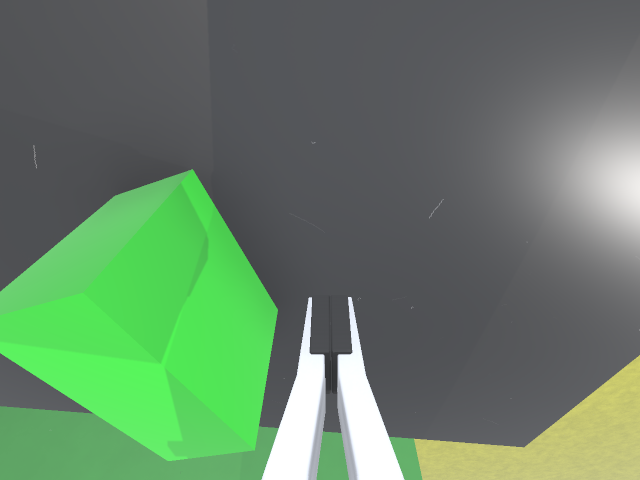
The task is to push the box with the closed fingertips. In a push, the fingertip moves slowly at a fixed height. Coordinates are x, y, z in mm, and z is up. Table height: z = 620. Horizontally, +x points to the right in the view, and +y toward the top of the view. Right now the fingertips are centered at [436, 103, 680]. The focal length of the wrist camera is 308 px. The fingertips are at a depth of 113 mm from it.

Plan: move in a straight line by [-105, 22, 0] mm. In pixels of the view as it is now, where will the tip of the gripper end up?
[15, 269]

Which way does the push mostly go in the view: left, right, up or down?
left

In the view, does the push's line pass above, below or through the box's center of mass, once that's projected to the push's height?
Above it

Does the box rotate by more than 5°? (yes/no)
yes

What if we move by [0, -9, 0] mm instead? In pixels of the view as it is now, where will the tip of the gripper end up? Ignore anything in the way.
[329, 332]
